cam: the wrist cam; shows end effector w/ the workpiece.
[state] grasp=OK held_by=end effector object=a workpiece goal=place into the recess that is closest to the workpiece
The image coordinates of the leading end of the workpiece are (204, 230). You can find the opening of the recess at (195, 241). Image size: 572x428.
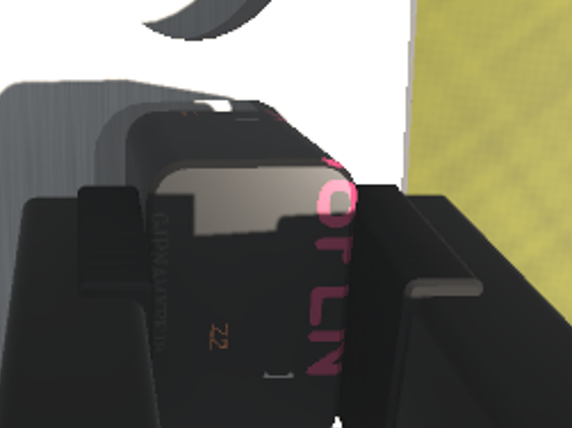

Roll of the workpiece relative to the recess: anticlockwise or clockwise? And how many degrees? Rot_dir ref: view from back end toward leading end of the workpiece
clockwise, 1°

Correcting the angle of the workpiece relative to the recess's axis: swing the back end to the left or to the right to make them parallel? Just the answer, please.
right

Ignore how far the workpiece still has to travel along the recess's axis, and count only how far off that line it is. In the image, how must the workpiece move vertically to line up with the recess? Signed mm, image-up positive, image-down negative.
-2.9 mm

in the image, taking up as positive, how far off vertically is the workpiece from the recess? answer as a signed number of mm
+2.9 mm

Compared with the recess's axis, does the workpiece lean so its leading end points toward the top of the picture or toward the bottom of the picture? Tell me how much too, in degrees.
up, 5°

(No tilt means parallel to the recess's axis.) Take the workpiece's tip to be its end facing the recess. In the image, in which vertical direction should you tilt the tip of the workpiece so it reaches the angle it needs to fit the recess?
Down

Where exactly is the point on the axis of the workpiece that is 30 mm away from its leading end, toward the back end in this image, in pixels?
(244, 306)

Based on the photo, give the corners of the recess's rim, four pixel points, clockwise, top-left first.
(93, 104), (296, 97), (289, 367), (99, 377)

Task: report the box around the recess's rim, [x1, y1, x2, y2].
[93, 97, 296, 377]

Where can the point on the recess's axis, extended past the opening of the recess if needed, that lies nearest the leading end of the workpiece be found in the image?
(204, 249)

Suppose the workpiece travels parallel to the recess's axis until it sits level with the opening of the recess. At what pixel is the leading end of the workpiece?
(195, 222)

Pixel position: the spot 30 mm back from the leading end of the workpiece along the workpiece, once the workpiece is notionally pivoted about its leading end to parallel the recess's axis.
(260, 283)
